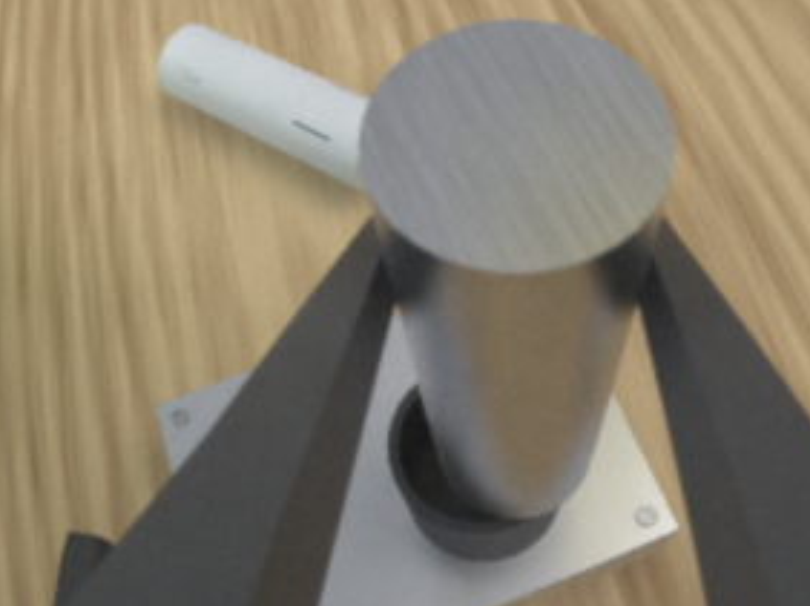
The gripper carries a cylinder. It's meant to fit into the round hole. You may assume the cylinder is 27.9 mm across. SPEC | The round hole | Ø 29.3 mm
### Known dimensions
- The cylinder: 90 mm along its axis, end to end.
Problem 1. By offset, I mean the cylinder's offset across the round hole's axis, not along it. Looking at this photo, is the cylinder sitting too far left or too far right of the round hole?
It's sitting too far right.
